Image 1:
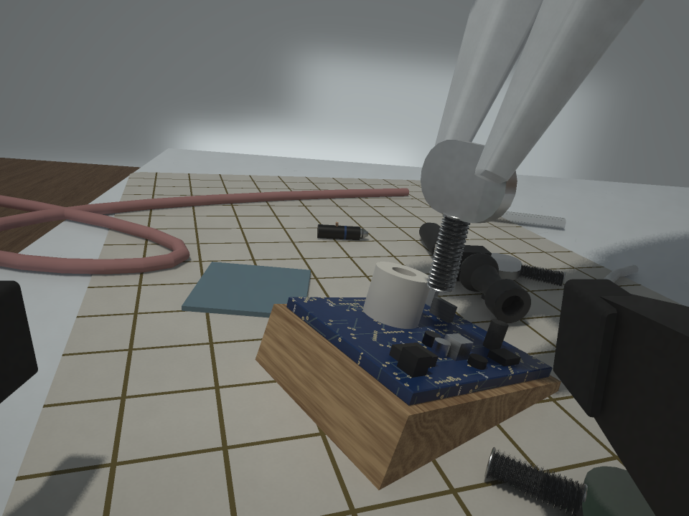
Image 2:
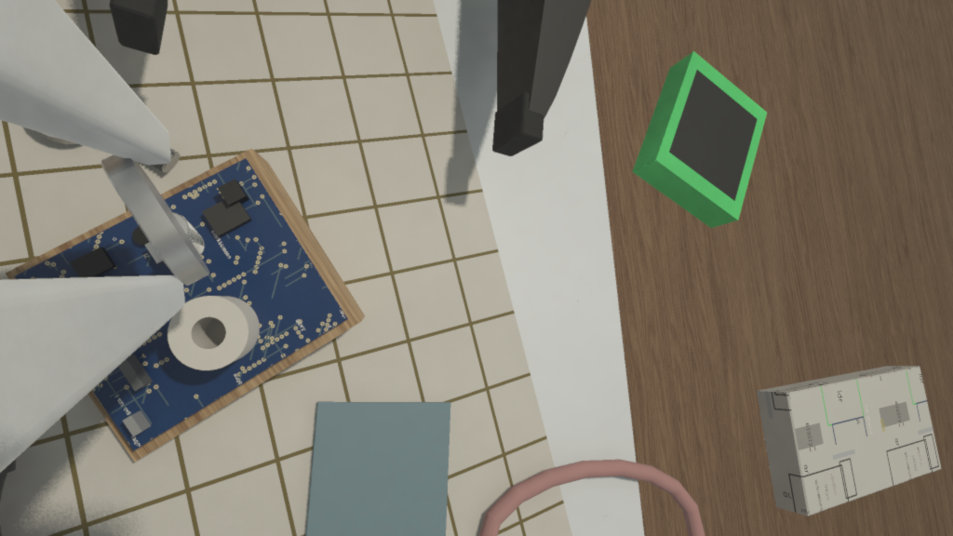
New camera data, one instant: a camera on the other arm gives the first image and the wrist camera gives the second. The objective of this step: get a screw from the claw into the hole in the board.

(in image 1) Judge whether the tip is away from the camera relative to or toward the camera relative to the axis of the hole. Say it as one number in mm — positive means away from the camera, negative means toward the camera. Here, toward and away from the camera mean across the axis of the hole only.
-19

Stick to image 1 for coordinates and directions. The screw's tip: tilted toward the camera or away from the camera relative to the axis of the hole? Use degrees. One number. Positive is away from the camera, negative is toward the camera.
6

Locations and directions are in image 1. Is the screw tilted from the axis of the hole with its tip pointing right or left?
right

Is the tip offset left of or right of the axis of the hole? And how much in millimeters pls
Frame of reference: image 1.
right, 12 mm

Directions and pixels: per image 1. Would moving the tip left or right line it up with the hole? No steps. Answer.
left
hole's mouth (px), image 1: (404,271)
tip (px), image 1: (440,287)
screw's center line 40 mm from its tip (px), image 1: (474,146)
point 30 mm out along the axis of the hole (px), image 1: (431,182)
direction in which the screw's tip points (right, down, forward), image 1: [-0.16, 0.94, 0.31]
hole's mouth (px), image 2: (208,333)
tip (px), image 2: (187,246)
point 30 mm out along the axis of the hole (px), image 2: (167,342)
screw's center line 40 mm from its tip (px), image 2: (145,208)
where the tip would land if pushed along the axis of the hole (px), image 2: (191,247)
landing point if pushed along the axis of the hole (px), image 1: (436,297)

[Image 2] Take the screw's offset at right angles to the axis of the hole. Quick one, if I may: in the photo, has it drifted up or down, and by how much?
Up, 22 mm

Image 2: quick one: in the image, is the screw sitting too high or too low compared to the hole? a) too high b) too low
a
